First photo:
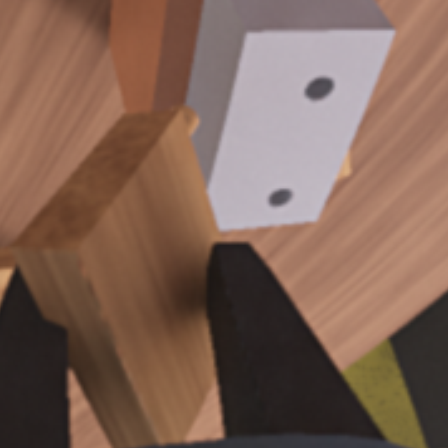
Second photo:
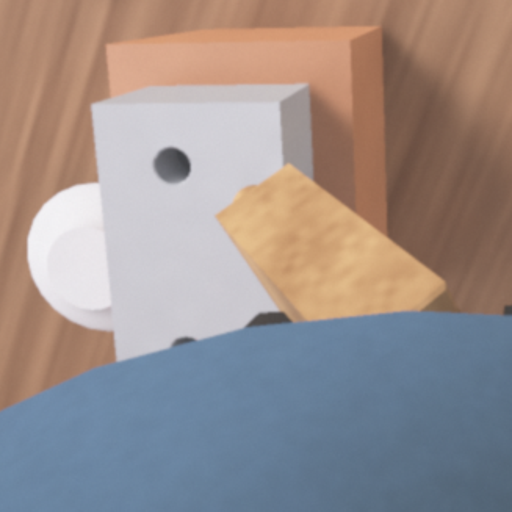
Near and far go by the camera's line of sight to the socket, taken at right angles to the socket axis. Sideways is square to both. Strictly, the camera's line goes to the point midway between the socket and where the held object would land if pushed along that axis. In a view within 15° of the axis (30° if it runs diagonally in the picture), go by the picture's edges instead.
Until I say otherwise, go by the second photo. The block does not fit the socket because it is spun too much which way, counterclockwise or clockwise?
counterclockwise
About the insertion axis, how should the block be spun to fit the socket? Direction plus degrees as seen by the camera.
CW 27°
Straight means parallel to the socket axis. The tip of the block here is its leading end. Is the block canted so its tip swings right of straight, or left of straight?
Left
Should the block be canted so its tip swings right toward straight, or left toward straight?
Right
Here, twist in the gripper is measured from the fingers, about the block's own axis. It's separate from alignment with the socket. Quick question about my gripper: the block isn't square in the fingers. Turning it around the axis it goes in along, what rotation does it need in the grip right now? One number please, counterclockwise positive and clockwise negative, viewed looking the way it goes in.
-24°
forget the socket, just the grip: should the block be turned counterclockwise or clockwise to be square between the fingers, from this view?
clockwise
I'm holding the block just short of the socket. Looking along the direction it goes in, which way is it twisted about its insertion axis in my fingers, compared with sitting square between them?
Counterclockwise
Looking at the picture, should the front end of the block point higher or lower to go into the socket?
lower
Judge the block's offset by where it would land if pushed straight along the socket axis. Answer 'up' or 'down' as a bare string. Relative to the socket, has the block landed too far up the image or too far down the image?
up
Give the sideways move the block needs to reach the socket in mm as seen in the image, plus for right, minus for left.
-22 mm
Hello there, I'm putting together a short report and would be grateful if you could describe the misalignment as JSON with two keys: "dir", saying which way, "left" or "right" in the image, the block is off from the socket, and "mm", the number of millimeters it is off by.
{"dir": "right", "mm": 22}
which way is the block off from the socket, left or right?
right
